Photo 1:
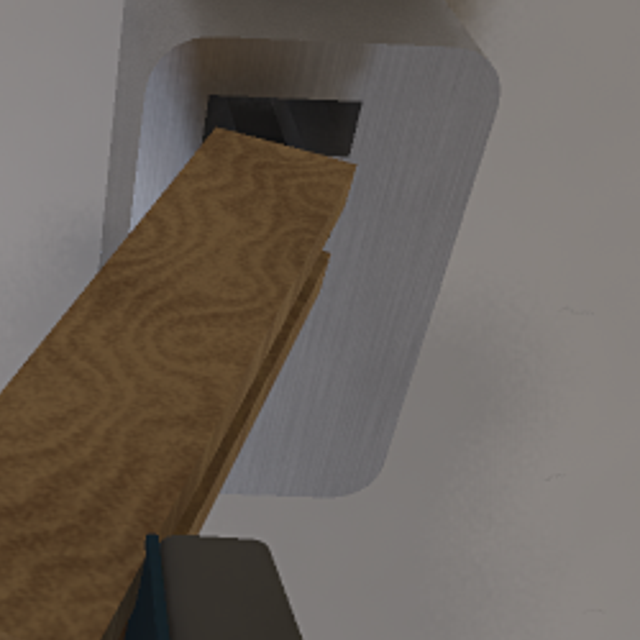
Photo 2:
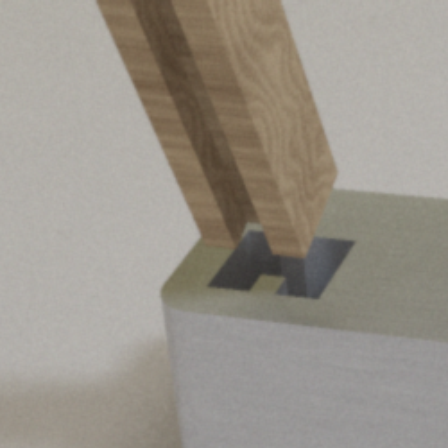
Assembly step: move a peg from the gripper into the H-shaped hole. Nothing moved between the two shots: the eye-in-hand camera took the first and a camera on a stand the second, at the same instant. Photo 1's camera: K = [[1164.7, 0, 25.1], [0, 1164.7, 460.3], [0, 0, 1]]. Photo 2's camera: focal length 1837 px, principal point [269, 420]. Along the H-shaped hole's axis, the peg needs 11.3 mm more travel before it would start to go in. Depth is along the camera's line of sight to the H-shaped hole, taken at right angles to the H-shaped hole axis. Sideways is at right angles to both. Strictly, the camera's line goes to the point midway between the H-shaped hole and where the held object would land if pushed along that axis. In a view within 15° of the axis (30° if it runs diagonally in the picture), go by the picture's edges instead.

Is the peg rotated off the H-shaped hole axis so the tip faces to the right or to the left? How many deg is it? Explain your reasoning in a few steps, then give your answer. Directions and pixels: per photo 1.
Tip at [271, 207]
50 mm back along its center line: [146, 405]
If it were straight, that would be at [344, 446]
The difference has a component of 174.4 px to the left
At about 9.81 px/mm, that's 174.4 / 9.81 = 17.8 mm
Its back end leans asin(17.8 / 50) = 21° that way, so its tip points to the right
So: right, 21°
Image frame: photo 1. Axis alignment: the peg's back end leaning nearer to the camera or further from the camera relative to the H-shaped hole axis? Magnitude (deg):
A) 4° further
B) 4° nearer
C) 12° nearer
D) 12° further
C
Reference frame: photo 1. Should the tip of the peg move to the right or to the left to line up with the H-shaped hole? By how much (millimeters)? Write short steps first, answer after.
Tip at [271, 207], H-shaped hole at [272, 169]
Gap along the axis ≈ 11.3 mm
Pushed straight in, it lands at [259, 168]
Its miss has a component of 12.0 px to the left
Scale that way ≈ 7.29 px/mm
Offset = 12.0 / 7.29 = 1.6 mm
So: right, 1.6 mm
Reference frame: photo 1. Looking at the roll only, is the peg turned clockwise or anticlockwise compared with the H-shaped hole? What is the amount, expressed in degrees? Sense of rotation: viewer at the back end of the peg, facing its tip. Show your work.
Across its tip, its midline runs from [211, 191] to [332, 225]
Matched to the H-shaped hole, that would run from [211, 193] to [333, 222]
So it's rolled about 2° clockwise
So: clockwise, 2°
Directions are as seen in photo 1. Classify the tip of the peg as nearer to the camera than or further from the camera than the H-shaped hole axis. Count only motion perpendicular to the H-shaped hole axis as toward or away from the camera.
nearer
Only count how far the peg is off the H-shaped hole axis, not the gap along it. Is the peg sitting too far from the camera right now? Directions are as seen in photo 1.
No
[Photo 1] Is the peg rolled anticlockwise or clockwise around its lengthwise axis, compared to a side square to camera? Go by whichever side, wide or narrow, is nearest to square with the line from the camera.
anticlockwise
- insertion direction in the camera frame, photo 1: [0.01, -0.65, 0.76]
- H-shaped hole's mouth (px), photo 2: [282, 263]
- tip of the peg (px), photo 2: [273, 212]
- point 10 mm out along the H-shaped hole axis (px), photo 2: [277, 214]
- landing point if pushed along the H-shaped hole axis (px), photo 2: [279, 268]
